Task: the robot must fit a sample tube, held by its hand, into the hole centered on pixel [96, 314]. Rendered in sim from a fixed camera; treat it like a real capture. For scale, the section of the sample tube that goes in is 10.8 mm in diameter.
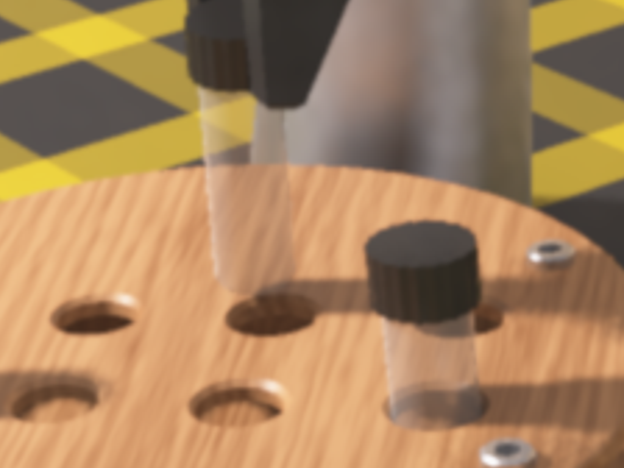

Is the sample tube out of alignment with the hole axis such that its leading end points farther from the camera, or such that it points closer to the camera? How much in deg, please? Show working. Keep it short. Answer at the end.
Leading end at (255,276)
30 mm back along its center line: (240,85)
If it were straight, that would be at (231,76)
The difference has a component of 8.8 px closer to the camera
At about 2.8 px/mm, that's 8.8 / 2.8 = 3.1 mm
Its rear end leans asin(3.1 / 30) = 6° that way, so its leading end points farther from the camera
So: Farther, 6°
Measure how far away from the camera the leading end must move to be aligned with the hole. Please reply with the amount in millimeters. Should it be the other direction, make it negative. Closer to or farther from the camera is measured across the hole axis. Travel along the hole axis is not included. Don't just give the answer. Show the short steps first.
Leading end at (255,276), hole at (96,314)
Gap along the axis ≈ 3.2 mm
Pushed straight in, it lands at (257,297)
Its miss has a component of 1.8 px closer to the camera
Scale that way ≈ 3.19 px/mm
Offset = 1.8 / 3.19 = 0.6 mm
So: +0.6
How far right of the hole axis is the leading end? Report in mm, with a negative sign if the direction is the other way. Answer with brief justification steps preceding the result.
Leading end at (255,276), hole at (96,314)
Gap along the axis ≈ 3.2 mm
Pushed straight in, it lands at (257,297)
Its miss has a component of 162.5 px right
Scale that way ≈ 7.3 px/mm
Offset = 162.5 / 7.3 = 22.3 mm
So: +22.3
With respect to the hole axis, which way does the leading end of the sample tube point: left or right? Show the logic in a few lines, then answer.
Leading end at (255,276)
30 mm back along its center line: (240,85)
If it were straight, that would be at (231,76)
The difference has a component of 7.0 px right
At about 7.65 px/mm, that's 7.0 / 7.65 = 0.9 mm
Its rear end leans asin(0.9 / 30) = 2° that way, so its leading end points left
So: Left
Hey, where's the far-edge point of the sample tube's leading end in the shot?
(252,258)
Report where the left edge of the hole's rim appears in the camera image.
(55,319)
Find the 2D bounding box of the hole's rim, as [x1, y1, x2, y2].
[55, 296, 137, 333]
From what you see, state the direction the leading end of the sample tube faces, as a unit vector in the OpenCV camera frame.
[0.17, 0.87, 0.46]
